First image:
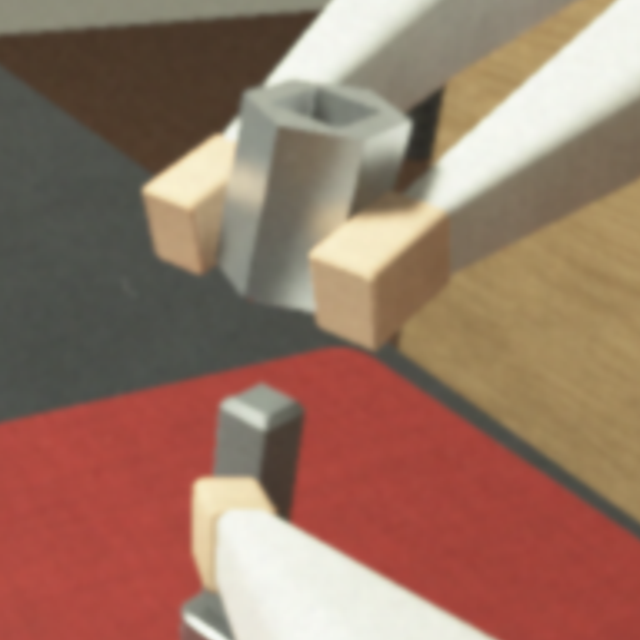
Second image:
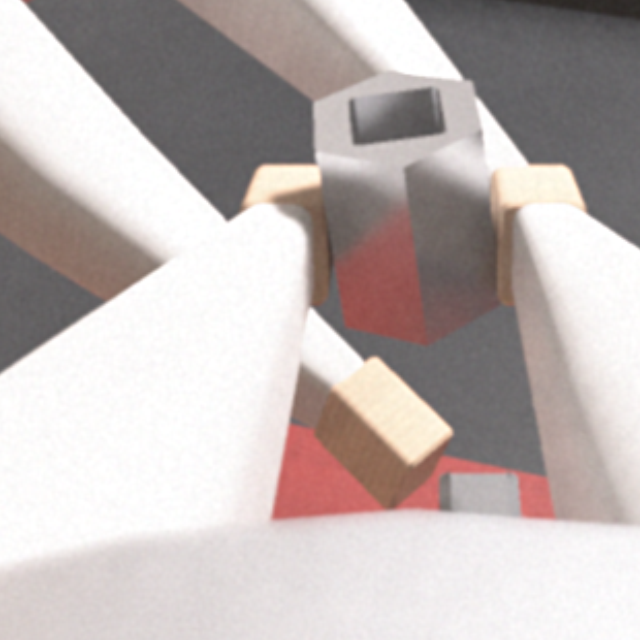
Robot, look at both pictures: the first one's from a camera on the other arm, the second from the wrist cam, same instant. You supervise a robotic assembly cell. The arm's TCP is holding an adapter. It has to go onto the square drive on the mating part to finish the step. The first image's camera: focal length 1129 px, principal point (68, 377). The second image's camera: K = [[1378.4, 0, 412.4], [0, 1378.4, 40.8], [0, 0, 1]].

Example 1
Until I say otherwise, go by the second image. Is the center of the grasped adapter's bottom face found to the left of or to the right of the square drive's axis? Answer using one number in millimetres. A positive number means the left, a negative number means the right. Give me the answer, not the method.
+7
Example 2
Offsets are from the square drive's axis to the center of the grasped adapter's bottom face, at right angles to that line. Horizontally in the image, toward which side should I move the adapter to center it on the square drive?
The right.
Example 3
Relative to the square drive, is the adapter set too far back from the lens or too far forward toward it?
Too far back from the lens, 7 mm.
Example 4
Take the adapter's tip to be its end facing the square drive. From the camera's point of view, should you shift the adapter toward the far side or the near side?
The near side
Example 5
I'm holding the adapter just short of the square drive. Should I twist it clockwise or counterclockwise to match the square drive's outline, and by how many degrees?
Clockwise, 5 degrees.
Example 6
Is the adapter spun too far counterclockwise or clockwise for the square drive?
Counterclockwise
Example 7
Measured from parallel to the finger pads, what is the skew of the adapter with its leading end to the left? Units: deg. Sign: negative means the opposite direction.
-6
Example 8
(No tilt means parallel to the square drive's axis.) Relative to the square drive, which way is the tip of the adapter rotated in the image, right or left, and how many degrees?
Right, 6 degrees
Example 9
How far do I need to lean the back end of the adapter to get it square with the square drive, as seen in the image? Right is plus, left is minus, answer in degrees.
6°
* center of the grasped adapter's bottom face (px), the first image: (289, 275)
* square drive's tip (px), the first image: (263, 399)
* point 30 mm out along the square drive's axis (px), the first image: (285, 211)
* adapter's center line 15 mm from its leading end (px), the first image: (312, 170)
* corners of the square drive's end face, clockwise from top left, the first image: (226, 397), (260, 381), (301, 401), (266, 419)
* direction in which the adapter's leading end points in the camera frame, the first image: [-0.08, 0.82, 0.56]
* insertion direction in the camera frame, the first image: [-0.01, 0.87, 0.49]
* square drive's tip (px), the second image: (479, 495)
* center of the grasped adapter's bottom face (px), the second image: (419, 289)
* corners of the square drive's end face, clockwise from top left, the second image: (445, 470), (511, 470), (515, 522), (447, 522)
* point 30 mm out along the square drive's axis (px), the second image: (486, 293)
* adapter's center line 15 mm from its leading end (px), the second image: (404, 179)
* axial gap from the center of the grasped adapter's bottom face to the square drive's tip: 25 mm
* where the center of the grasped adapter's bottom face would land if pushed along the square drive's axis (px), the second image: (419, 451)
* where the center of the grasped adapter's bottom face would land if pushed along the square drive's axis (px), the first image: (269, 435)
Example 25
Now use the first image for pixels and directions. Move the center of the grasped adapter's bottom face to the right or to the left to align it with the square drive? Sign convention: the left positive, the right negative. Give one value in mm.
+1
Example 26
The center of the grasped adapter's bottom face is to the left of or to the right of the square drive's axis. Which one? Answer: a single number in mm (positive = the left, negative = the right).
-1
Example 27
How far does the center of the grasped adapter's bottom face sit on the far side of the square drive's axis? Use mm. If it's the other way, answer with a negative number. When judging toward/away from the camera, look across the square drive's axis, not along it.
-10
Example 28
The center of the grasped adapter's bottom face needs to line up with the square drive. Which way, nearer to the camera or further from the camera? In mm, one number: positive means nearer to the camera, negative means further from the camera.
-10
